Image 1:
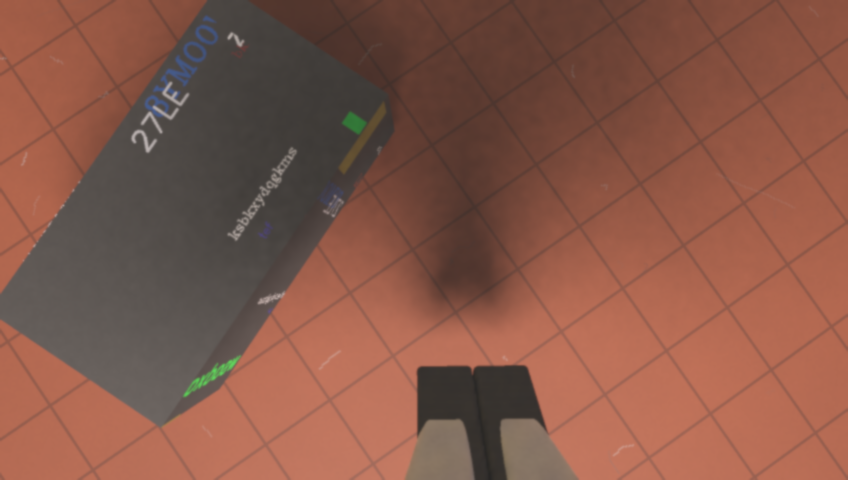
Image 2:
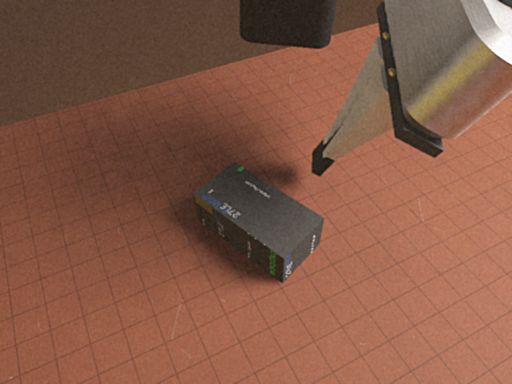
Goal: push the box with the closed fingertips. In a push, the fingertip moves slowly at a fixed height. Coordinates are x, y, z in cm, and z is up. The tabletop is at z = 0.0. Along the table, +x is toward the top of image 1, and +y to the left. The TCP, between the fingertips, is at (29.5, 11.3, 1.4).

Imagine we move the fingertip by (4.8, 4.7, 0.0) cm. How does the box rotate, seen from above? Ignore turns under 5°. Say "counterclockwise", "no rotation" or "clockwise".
counterclockwise

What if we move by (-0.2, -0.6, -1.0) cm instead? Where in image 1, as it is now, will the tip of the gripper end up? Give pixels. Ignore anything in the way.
(493, 375)

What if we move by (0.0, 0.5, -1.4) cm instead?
(442, 363)

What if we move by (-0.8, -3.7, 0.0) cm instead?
(670, 421)

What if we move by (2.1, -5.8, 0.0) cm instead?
(780, 267)
